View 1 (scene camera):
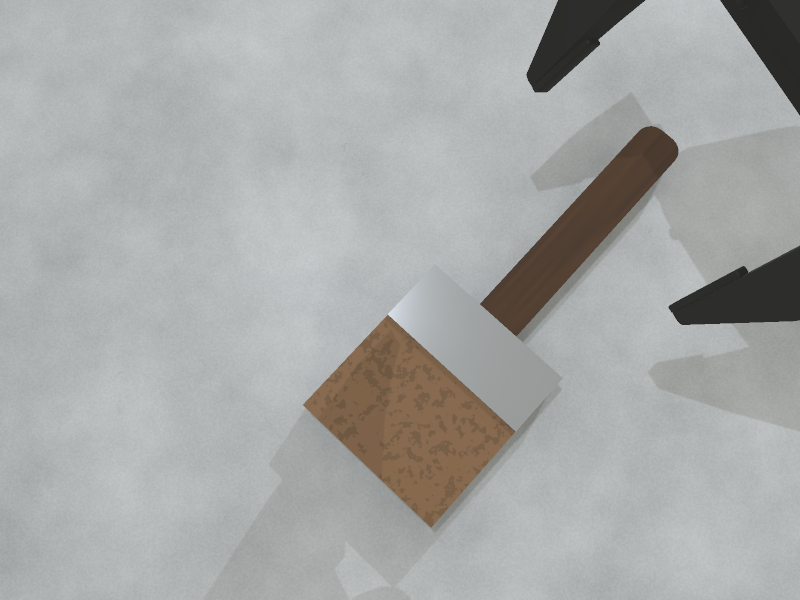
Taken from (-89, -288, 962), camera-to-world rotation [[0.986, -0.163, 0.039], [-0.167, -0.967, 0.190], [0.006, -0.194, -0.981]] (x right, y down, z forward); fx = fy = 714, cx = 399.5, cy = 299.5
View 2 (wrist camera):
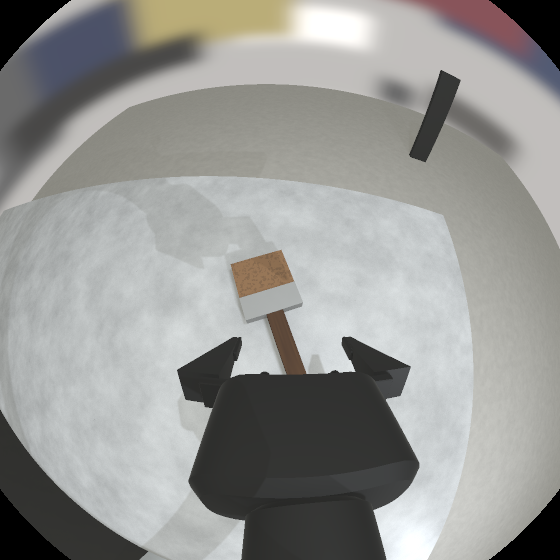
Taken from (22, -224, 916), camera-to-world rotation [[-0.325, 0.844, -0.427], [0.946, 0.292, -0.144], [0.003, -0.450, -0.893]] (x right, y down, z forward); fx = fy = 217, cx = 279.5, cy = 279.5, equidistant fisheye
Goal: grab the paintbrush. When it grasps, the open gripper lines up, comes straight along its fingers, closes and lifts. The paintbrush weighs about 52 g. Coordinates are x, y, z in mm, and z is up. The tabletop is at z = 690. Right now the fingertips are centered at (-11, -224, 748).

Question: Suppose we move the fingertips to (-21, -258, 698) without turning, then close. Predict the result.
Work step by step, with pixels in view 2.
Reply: Open fingertips: (224, 329) and (300, 331)
Their height above the table: 8 mm
Way in: clear.
The fingers overlap it by 8 mm from their tips.
Width at the pads: 18 mm
Once gripped, the pads press on it head-on.
Weight: about 52 g
Center of mass: (272, 307)
The pads can hold that.
Answer: It's held firmly, and lifts cleanly.

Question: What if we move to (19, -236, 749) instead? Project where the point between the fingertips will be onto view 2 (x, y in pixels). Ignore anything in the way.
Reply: (265, 373)

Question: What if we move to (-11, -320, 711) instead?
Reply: (200, 315)

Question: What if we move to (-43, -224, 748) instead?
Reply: (304, 305)

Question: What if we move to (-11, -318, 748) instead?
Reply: (189, 303)

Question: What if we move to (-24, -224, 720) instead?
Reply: (295, 334)

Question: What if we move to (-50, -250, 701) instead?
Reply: (278, 307)

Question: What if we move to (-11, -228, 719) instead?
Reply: (286, 346)
